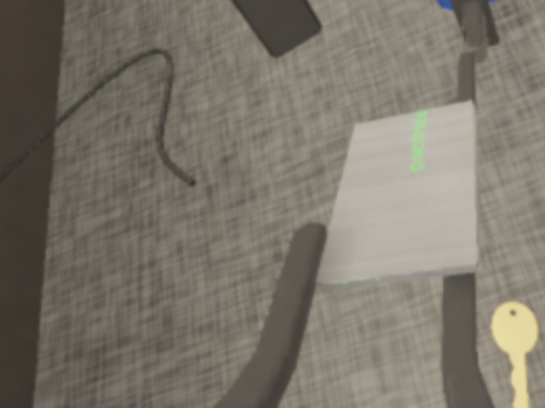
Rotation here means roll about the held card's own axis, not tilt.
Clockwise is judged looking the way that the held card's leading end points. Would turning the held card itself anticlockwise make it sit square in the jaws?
No
